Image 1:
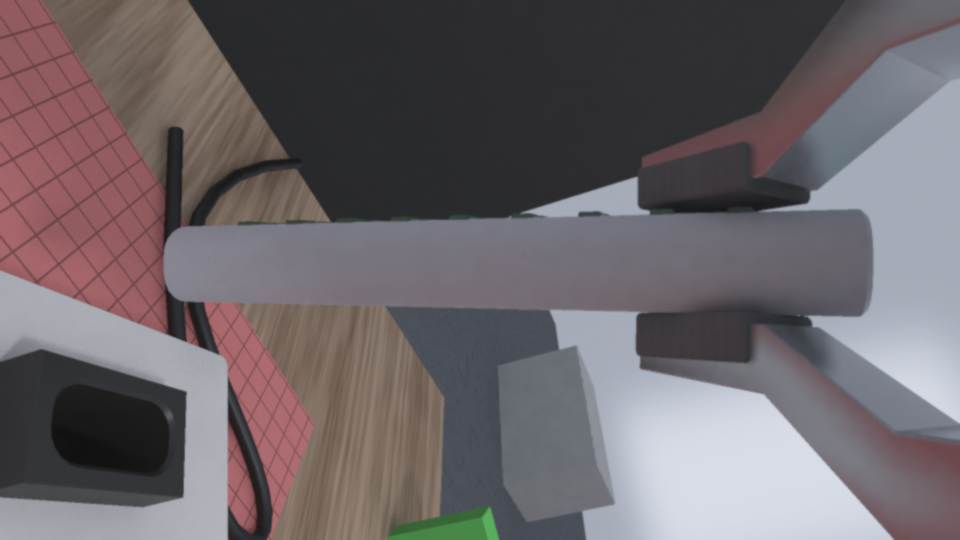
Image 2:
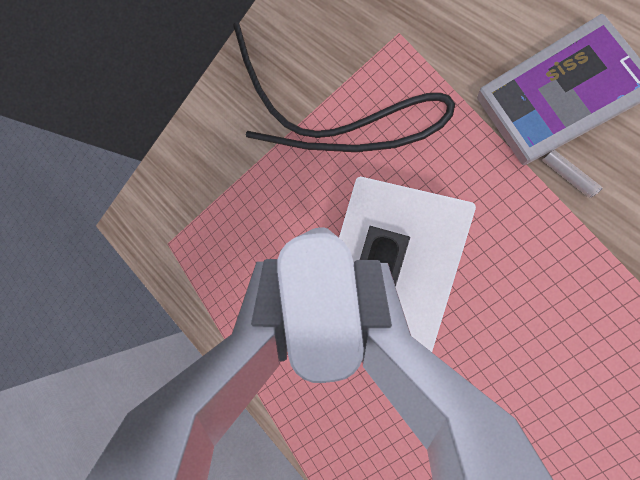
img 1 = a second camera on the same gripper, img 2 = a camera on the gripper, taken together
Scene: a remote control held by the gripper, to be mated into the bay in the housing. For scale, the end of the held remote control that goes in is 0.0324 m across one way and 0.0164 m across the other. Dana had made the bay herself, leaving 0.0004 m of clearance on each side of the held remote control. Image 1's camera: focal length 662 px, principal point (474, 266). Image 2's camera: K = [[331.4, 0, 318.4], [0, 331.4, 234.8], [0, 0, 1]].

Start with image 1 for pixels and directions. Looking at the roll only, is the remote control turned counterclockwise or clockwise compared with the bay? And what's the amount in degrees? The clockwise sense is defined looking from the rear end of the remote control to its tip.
23° counterclockwise
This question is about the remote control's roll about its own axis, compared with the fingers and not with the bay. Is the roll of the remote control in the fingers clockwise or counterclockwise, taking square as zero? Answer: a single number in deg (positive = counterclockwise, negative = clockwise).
7
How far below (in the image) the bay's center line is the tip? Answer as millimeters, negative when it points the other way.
-30.1
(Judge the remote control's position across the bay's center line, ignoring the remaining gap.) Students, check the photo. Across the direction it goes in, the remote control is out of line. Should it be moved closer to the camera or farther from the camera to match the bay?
Closer
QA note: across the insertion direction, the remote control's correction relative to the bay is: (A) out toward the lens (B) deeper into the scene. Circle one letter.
A
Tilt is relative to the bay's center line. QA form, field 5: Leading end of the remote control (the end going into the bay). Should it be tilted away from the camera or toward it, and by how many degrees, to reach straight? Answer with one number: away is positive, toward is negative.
-8°
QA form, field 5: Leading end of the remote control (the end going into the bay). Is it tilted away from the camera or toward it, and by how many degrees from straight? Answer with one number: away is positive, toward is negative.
8°
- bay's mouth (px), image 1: (119, 429)
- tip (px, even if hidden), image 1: (215, 263)
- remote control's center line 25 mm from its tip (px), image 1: (307, 263)
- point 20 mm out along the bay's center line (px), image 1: (193, 409)
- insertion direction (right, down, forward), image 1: [-0.93, 0.28, 0.22]
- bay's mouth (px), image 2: (380, 262)
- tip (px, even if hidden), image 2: (321, 254)
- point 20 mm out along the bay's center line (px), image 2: (376, 263)
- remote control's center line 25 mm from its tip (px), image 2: (321, 258)
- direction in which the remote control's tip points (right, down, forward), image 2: [0.01, -0.03, 1.00]
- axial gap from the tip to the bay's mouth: 28.4 mm
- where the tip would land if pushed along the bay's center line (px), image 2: (333, 254)
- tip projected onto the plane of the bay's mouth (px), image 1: (116, 296)
